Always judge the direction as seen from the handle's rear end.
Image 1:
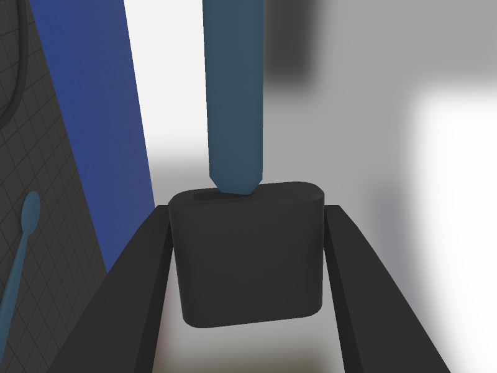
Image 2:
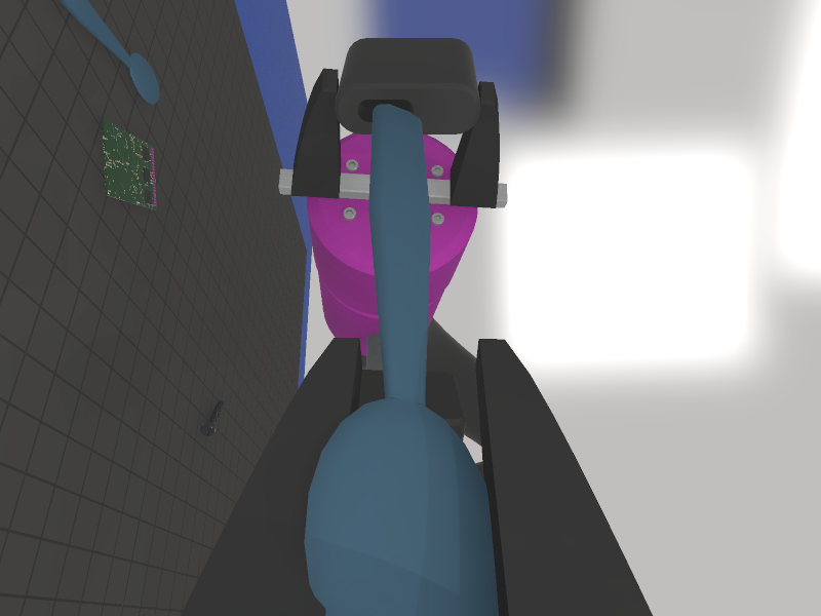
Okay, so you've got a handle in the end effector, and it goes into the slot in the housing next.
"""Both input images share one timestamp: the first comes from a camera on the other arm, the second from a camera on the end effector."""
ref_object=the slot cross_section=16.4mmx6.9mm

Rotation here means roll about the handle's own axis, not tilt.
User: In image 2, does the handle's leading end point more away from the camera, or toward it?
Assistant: Away

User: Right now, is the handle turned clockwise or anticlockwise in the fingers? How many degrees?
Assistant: 23° clockwise

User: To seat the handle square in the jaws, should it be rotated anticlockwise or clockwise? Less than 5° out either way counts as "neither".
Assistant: Anticlockwise
